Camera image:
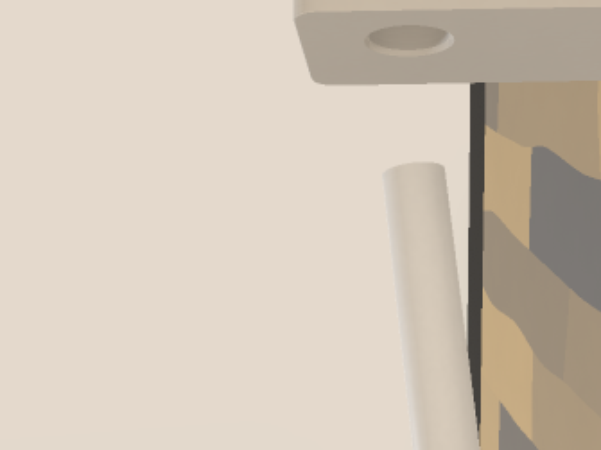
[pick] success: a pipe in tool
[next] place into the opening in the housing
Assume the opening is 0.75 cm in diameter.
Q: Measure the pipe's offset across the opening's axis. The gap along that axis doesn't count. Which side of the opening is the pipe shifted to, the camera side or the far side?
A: The far side, 4.1 mm.
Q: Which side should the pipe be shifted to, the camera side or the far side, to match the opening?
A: The camera side, 4.1 mm.
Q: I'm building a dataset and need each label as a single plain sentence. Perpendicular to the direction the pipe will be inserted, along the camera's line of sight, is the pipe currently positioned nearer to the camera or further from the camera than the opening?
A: It is positioned further from the camera.
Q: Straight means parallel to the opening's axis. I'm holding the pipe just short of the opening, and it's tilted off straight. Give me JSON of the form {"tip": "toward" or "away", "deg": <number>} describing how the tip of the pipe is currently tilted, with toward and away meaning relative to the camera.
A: {"tip": "away", "deg": 4}
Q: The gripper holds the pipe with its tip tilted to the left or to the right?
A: The tip is tilted to the left.
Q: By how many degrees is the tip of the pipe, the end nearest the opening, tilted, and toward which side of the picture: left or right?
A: 5° to the left
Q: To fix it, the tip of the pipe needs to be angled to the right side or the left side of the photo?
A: It needs to be angled to the right side.
